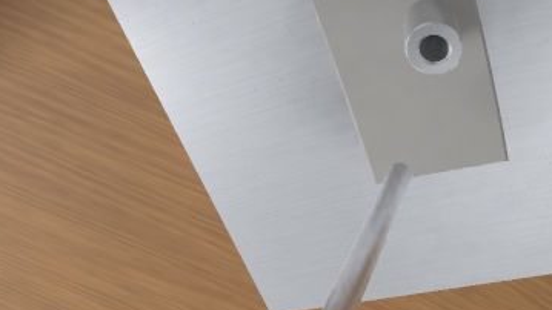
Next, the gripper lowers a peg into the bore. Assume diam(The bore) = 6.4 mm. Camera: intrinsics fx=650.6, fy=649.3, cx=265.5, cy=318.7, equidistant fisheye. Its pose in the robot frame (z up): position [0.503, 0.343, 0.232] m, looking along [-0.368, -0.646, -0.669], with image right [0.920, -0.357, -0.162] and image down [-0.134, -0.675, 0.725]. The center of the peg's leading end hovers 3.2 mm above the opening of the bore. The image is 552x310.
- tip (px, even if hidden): (401, 171)
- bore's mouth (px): (434, 49)
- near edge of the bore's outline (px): (433, 35)
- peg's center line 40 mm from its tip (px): (349, 288)
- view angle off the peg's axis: 38°
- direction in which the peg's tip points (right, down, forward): [0.39, -0.72, 0.58]
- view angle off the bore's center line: 23°
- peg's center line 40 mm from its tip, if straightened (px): (400, 289)
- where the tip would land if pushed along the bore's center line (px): (401, 164)

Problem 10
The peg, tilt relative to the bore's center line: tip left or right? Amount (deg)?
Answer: right, 14°

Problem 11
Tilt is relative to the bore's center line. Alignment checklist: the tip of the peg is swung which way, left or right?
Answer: right

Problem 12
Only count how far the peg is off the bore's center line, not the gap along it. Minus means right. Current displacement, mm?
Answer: 8.9 mm

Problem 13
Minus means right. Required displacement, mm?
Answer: -8.9 mm

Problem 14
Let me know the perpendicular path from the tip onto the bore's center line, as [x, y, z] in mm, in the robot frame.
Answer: [14.2, 27.3, 0.0]

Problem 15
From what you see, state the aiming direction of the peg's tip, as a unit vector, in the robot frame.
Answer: [0.25, -0.03, -0.97]

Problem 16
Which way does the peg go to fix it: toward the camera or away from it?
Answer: Toward the camera, 29.4 mm.

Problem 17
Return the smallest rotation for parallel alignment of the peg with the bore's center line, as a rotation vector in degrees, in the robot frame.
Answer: [2, 14, 0]

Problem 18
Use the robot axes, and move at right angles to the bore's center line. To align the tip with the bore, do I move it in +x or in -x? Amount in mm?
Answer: +x, 14.2 mm
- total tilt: 14°
